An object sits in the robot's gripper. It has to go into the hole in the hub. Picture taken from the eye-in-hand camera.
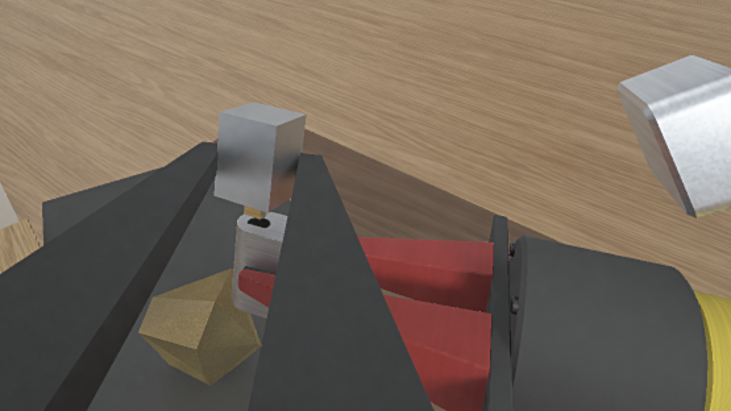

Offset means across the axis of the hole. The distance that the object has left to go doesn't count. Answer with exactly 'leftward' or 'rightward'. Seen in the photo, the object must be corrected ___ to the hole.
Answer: rightward
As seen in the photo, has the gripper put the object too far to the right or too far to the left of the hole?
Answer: It has put it too far to the left.
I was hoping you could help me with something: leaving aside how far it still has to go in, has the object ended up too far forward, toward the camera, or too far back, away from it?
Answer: forward
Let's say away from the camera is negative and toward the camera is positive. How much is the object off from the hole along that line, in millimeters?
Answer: +3.5 mm
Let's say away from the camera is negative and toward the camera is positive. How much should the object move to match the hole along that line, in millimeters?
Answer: -3.5 mm
